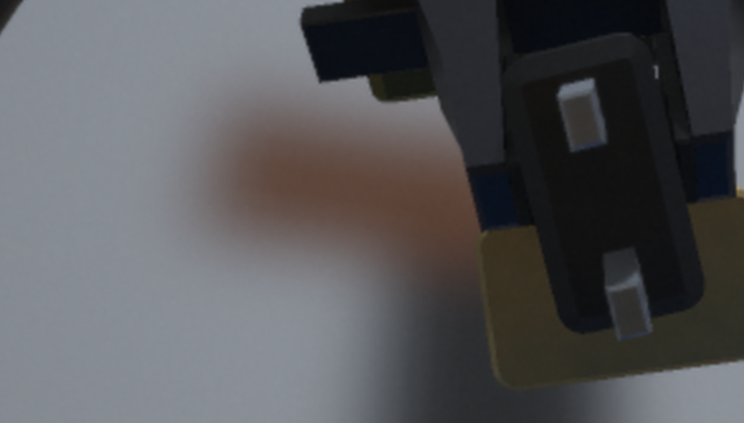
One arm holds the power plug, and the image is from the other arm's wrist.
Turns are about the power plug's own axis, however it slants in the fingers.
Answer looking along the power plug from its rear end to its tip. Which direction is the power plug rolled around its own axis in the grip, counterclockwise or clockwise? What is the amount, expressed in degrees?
6° clockwise
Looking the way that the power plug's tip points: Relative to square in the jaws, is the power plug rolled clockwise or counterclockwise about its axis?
clockwise
